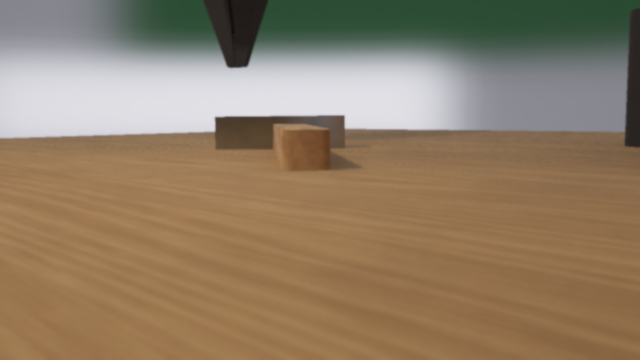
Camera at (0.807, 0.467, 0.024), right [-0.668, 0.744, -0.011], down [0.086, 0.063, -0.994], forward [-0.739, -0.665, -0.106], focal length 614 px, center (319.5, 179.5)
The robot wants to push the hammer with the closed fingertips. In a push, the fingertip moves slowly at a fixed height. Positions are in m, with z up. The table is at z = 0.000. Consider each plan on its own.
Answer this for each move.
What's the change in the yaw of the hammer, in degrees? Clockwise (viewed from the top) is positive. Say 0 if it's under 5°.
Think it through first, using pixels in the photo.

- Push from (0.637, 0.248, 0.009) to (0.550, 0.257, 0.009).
Center of mass: (292, 132)
Path: (207, 150) to (348, 143)
Looking along the push, its line passes 0.099 m right of the center of mass.
Pushing on the right turns it counterclockwise.
Answer: -23

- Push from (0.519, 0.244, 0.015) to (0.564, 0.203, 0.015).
Center of mass: (292, 132)
Path: (364, 129) to (260, 130)
Looking along the push, its line passes 0.075 m left of the center of mass.
Pushing on the left turns it clockwise.
Answer: 25

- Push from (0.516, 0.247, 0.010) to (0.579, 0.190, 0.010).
Center of mass: (292, 132)
Path: (372, 137) to (226, 139)
Looking along the push, its line passes 0.075 m left of the center of mass.
Pushing on the left turns it clockwise.
Answer: 37

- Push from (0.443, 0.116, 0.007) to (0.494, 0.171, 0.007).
Center of mass: (292, 132)
Path: (297, 135) to (303, 139)
Looking along the push, its line passes 0.008 m left of the center of mass.
Pushing on the left turns it clockwise.
Answer: 34

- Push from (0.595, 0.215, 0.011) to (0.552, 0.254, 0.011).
Center of mass: (292, 132)
Path: (233, 140) to (341, 139)
Looking along the push, its line passes 0.104 m right of the center of mass.
Pushing on the right turns it counterclockwise.
Answer: -21

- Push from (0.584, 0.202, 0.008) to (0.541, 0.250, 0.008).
Center of mass: (292, 132)
Path: (232, 145) to (348, 143)
Looking along the push, its line passes 0.091 m right of the center of mass.
Pushing on the right turns it counterclockwise.
Answer: -26
